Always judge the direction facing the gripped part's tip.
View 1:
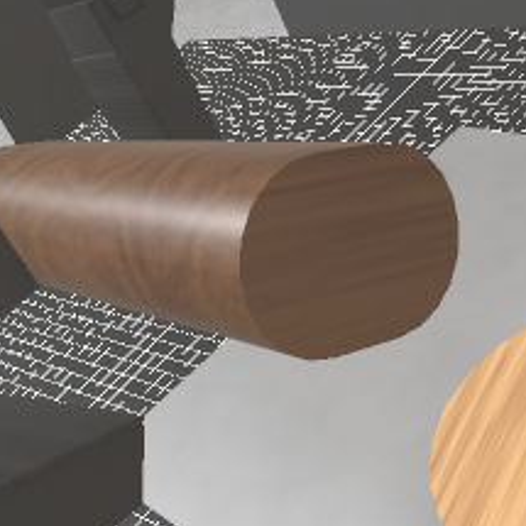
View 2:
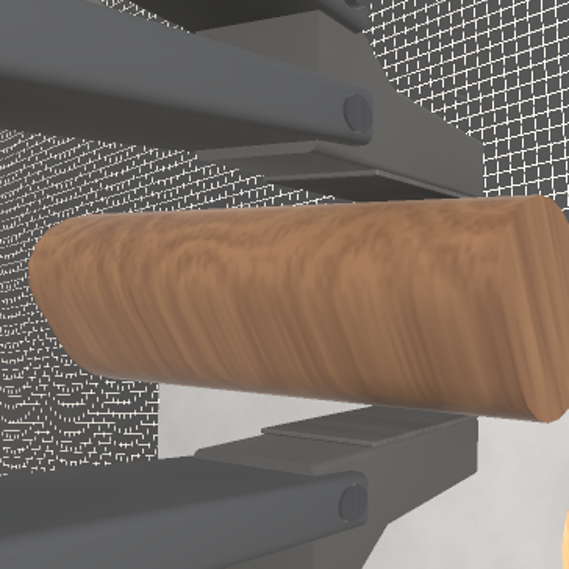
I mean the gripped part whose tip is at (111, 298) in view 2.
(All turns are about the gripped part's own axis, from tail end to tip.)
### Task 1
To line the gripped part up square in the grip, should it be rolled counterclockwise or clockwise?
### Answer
counterclockwise

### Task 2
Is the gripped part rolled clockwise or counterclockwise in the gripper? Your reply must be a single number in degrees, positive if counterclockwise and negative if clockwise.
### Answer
-27
